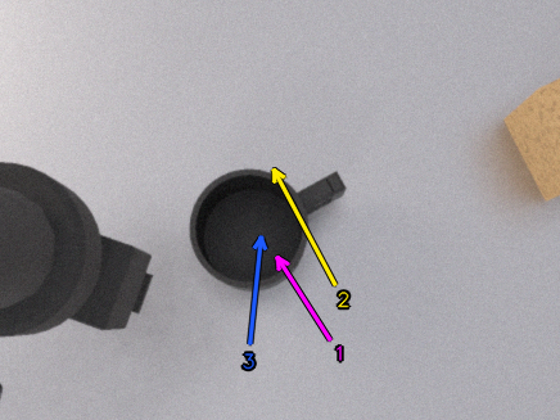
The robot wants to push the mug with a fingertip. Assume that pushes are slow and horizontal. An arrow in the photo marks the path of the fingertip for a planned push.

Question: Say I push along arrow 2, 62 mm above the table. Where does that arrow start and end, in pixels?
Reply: From [334, 284] to [274, 170]

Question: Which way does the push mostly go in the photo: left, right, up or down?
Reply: up

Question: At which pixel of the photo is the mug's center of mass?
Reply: [260, 228]

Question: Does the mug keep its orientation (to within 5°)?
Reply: No
